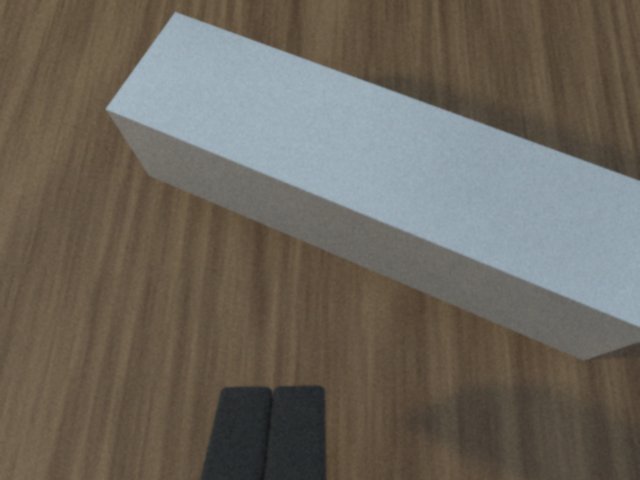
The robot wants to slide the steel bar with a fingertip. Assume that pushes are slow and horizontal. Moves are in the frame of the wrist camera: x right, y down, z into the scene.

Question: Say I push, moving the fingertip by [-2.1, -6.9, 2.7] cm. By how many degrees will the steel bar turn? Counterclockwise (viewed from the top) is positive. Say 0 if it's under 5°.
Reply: -19

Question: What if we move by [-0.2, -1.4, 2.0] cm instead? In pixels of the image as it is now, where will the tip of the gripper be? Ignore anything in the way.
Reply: [274, 321]

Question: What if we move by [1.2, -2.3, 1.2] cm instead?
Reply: [333, 283]
